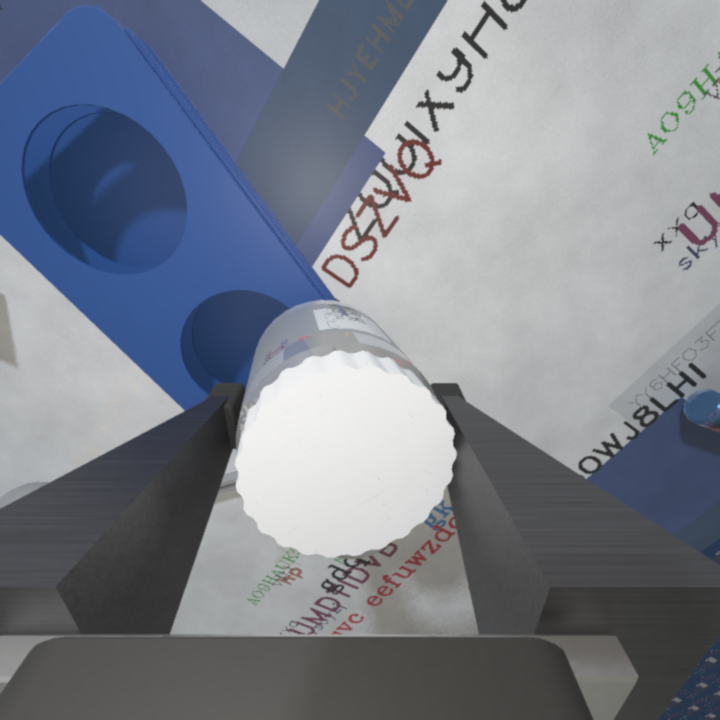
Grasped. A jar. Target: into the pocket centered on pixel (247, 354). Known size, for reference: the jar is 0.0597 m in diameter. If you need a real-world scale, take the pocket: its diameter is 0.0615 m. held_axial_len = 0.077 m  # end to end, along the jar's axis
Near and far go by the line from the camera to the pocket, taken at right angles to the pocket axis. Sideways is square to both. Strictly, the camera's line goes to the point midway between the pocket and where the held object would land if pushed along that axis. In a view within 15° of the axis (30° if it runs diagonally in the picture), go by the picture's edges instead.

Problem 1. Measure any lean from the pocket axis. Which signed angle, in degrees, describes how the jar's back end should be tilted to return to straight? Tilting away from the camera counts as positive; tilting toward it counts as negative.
+7°
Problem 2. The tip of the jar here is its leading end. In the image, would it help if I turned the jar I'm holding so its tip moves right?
Yes
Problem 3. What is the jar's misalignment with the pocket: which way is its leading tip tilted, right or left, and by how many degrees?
Left, 6 degrees
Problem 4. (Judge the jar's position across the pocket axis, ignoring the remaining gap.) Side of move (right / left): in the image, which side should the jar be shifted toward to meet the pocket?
Left
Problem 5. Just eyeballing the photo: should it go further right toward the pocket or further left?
It should go further left.
